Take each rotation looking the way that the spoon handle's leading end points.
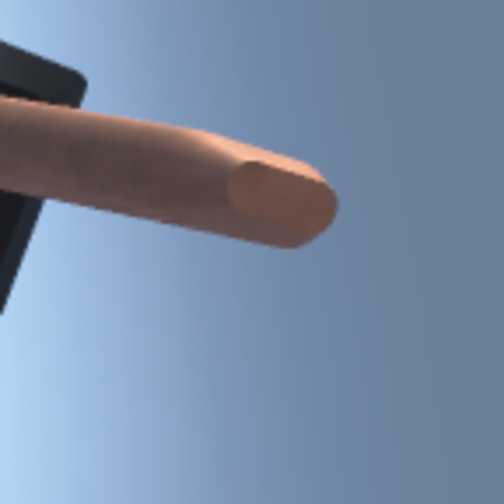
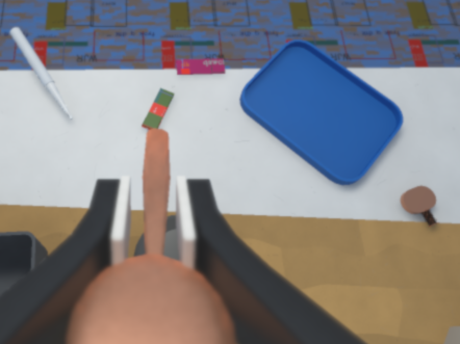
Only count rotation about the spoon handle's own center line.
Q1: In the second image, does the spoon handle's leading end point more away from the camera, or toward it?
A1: away
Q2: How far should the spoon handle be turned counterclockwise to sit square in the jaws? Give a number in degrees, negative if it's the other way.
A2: +4
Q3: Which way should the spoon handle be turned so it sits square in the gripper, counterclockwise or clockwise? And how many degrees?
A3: 4° counterclockwise
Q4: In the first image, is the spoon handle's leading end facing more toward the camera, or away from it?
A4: toward
